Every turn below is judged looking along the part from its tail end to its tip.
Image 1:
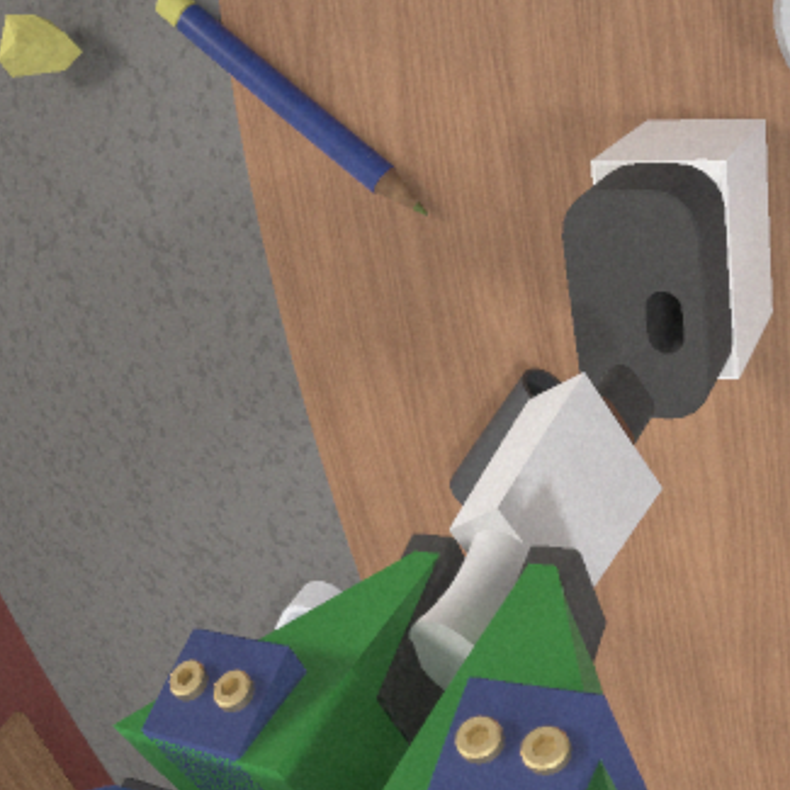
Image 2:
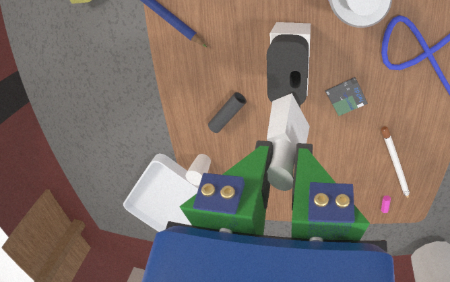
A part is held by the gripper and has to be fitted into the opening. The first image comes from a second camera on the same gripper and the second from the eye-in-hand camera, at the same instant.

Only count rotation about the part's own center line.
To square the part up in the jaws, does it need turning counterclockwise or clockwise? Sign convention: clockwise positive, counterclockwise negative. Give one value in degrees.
+28
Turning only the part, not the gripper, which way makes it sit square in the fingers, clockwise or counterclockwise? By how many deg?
Clockwise, 28°
